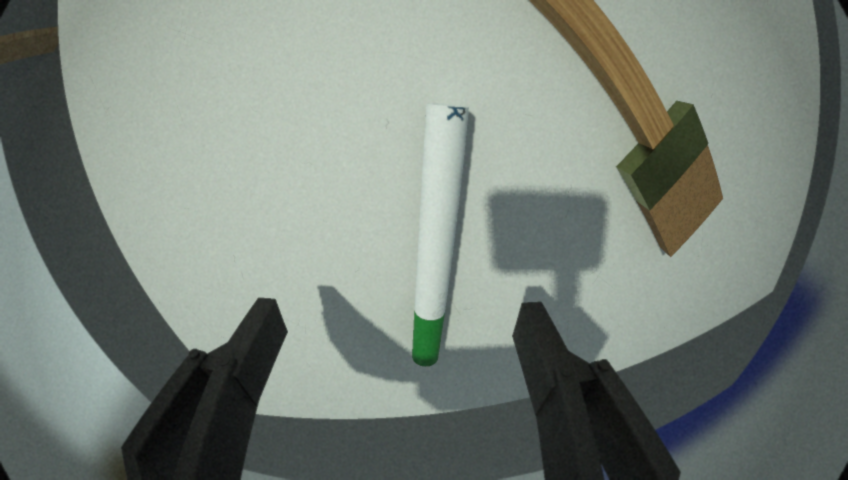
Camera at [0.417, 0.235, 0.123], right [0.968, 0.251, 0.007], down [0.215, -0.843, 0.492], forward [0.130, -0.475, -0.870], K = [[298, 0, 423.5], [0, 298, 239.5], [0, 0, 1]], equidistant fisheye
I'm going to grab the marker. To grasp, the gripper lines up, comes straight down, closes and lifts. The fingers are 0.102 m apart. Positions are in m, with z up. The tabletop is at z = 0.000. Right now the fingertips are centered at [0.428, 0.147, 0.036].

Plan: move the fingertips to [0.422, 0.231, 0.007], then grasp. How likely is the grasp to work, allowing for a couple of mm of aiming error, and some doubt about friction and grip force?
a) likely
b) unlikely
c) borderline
a
